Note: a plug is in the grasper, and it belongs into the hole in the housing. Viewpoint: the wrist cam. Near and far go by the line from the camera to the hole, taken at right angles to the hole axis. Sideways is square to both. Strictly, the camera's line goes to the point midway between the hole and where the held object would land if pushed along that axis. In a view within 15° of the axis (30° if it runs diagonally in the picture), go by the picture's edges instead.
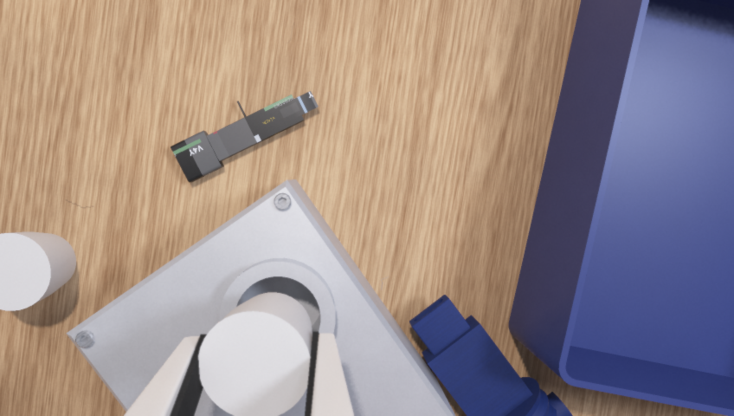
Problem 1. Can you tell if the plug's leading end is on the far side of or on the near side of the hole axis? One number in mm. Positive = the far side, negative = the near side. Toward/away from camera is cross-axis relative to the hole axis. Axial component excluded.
0.2
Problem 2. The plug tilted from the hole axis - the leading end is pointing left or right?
right
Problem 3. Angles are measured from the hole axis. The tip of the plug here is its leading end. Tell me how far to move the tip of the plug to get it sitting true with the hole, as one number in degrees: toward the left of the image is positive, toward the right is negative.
2°
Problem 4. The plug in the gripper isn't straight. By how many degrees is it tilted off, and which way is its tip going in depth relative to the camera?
6°, tip toward the camera
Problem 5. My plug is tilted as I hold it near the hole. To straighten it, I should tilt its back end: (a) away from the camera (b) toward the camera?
b
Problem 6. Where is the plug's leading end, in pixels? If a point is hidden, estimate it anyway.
[273, 330]
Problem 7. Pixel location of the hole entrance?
[277, 318]
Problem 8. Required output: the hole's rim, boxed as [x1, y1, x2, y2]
[234, 276, 320, 361]
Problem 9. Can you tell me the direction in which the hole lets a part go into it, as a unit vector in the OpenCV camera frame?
[-0.06, -0.05, 1.00]
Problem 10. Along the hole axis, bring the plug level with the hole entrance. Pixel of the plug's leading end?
[277, 319]
